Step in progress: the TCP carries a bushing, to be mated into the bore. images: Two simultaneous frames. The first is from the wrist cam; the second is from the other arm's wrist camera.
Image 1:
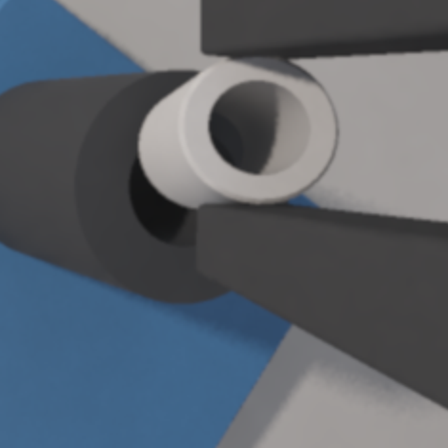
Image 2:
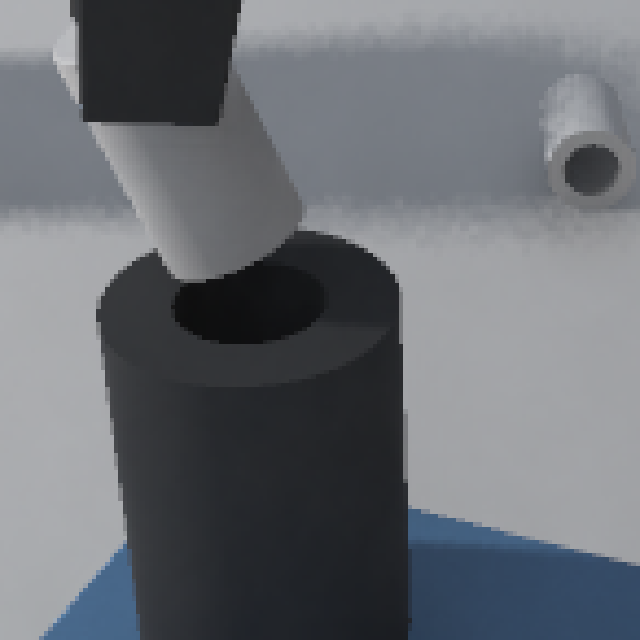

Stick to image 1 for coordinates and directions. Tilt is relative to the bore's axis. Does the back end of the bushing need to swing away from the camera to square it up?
Yes
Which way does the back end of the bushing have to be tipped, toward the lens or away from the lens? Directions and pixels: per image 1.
Away from the lens
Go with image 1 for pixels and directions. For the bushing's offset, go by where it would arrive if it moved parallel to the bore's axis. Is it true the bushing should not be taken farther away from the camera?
No
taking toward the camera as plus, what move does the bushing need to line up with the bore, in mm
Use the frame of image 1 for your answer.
-1 mm
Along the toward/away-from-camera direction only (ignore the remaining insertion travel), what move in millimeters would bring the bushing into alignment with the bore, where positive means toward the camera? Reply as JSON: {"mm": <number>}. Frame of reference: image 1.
{"mm": -1}
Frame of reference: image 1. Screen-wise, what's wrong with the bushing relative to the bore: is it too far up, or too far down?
It's too far up on the screen.
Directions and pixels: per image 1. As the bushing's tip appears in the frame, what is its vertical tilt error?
Tip tilted down
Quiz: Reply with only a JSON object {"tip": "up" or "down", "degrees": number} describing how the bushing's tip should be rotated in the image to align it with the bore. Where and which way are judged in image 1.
{"tip": "up", "degrees": 5}
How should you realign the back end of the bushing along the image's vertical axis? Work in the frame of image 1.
Tilt it down
